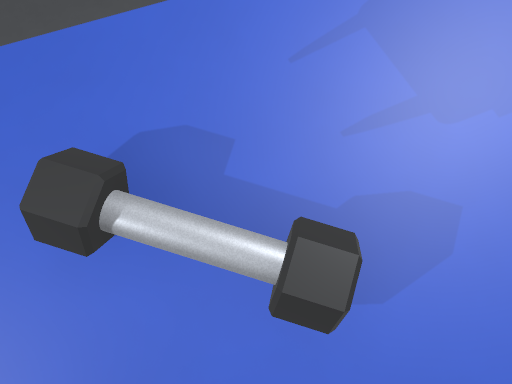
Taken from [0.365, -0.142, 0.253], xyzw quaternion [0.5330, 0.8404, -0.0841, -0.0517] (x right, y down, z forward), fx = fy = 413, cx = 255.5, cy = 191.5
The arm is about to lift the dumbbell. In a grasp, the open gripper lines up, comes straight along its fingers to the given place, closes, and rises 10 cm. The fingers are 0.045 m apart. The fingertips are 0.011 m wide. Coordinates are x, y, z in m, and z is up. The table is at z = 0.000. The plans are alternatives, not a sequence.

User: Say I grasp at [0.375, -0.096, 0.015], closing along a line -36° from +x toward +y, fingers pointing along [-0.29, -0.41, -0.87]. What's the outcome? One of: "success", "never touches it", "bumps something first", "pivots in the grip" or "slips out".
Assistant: slips out

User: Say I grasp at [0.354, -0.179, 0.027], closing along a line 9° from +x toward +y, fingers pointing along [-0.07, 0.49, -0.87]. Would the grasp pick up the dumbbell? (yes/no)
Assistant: yes
